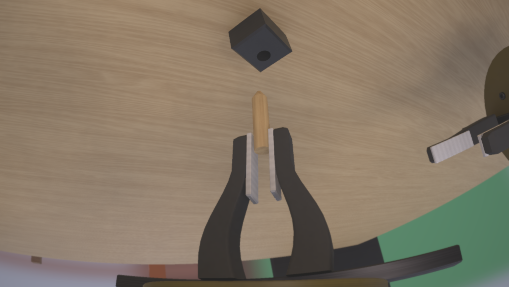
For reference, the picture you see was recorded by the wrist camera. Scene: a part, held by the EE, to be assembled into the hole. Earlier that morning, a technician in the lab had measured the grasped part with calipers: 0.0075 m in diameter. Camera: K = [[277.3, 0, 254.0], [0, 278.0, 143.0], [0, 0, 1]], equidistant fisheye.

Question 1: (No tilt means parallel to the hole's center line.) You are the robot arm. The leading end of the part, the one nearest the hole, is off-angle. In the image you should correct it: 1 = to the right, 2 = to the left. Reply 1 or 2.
2
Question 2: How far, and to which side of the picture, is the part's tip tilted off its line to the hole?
7.2° to the right
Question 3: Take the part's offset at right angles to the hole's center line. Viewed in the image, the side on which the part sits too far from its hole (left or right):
Left
